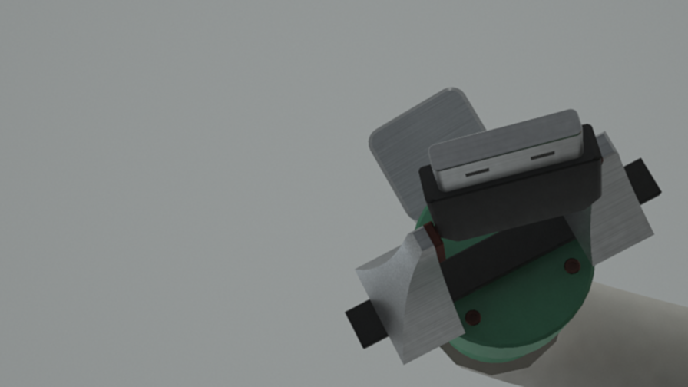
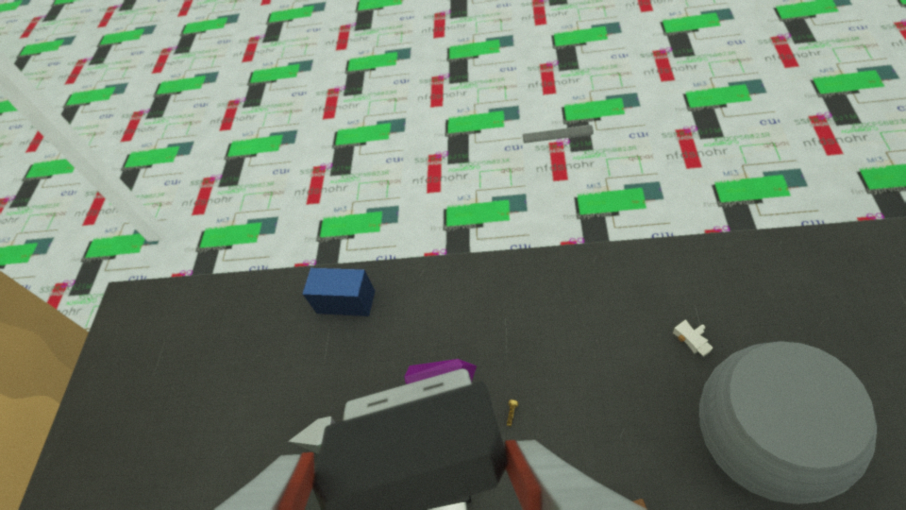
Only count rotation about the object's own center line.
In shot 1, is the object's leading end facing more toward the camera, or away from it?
toward
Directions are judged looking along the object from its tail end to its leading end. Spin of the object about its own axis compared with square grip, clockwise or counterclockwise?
counterclockwise
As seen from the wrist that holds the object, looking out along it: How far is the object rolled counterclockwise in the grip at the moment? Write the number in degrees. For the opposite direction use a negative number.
+14.6
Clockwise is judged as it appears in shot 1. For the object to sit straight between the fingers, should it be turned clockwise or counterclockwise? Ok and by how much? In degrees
counterclockwise, 14.6°
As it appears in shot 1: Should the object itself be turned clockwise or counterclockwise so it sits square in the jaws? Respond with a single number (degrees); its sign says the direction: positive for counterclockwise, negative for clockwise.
+14.6
